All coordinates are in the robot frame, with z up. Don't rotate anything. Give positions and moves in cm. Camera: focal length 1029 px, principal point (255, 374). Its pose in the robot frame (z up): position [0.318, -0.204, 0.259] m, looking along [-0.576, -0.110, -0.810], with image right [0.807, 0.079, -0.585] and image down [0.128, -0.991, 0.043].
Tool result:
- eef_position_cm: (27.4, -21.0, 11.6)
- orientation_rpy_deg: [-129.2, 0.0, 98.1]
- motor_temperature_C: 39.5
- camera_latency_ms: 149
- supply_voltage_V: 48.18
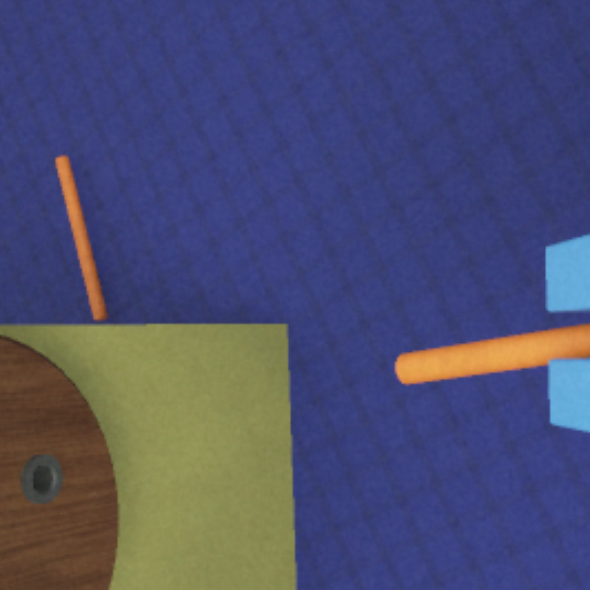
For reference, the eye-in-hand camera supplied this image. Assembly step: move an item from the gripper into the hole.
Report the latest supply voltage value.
48.18 V
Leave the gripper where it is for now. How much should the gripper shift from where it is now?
(0.0, 0.0, 0.0)
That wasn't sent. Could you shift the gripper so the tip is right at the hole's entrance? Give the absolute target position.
(19.6, -24.3, 11.7)
